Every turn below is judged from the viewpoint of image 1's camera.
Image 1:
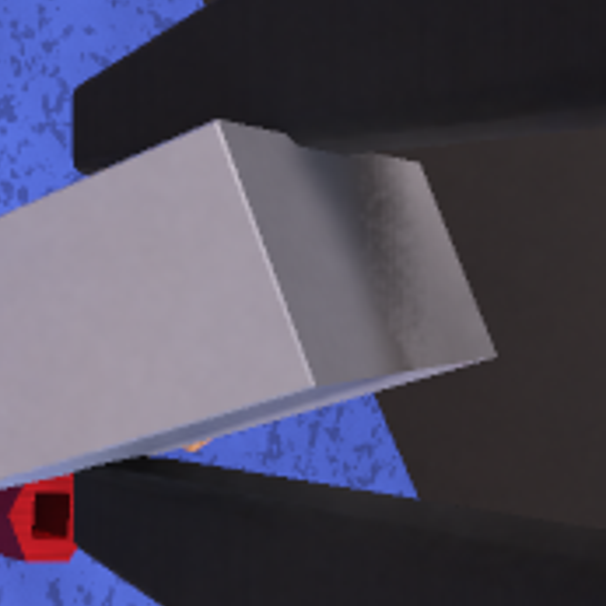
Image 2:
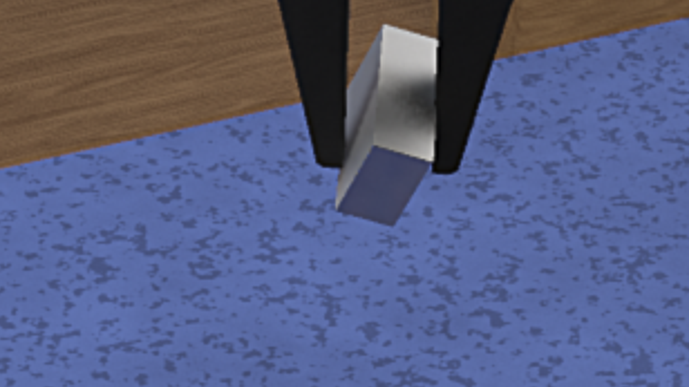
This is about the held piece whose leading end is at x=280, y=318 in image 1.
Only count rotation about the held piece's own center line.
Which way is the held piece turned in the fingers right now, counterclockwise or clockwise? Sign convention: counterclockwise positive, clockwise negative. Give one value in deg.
20
